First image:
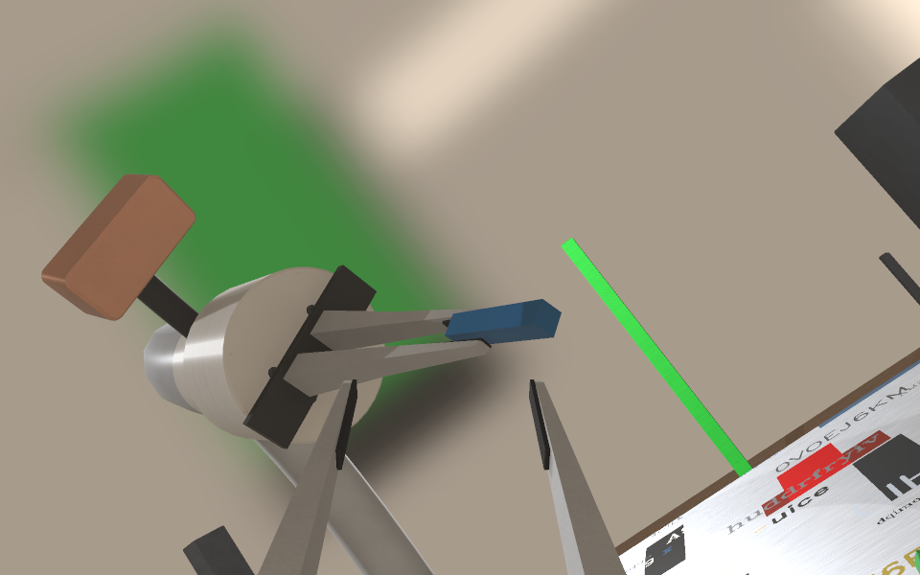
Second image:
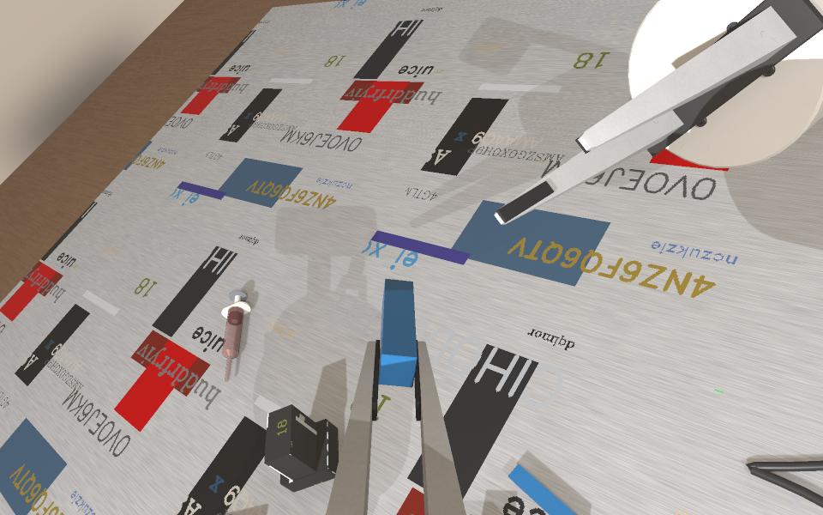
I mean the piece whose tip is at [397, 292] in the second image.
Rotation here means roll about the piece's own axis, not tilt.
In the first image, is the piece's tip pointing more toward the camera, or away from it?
Toward
